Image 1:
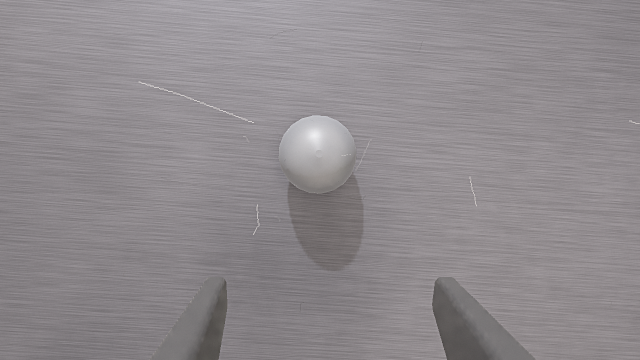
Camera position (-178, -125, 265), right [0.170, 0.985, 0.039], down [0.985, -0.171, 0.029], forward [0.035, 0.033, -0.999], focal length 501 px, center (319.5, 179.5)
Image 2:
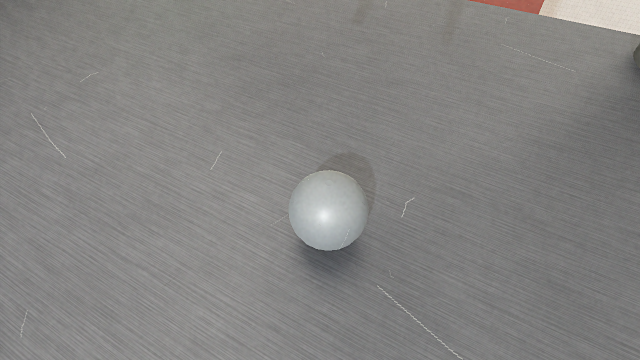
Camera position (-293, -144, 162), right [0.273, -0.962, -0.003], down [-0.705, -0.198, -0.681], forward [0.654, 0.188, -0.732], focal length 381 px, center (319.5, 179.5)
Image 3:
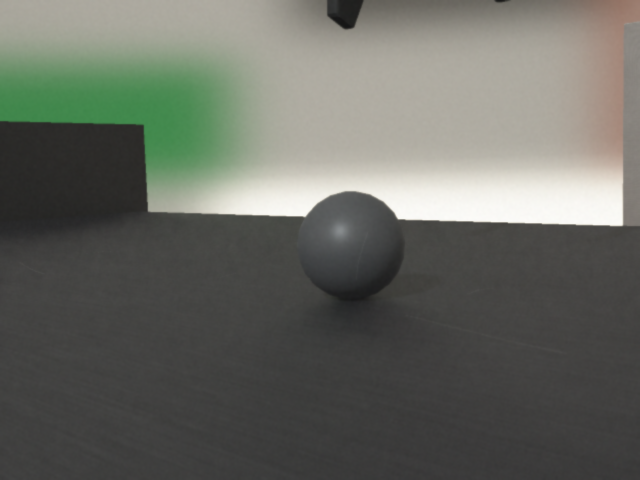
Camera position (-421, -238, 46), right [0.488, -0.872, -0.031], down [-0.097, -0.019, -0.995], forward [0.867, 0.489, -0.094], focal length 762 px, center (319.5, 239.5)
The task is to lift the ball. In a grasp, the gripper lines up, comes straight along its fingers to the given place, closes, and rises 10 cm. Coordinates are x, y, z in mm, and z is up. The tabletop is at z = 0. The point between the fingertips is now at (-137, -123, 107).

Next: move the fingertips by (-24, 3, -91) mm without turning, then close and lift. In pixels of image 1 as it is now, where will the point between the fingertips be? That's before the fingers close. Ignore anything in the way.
(317, 198)

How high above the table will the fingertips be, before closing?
16 mm

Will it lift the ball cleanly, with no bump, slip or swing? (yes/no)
no
